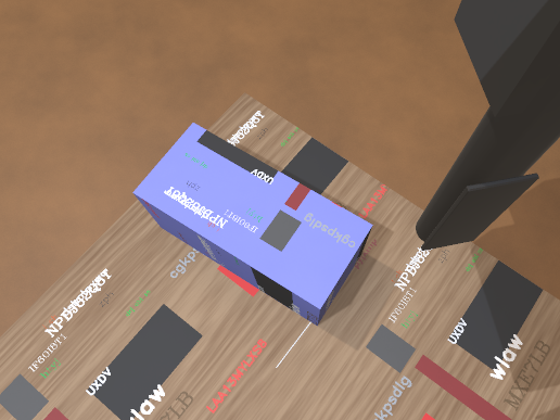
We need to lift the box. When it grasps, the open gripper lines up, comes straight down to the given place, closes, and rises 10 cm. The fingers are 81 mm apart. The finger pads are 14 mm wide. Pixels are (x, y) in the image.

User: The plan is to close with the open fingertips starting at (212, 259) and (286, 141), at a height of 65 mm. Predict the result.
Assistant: The fingers miss it, and close on air.
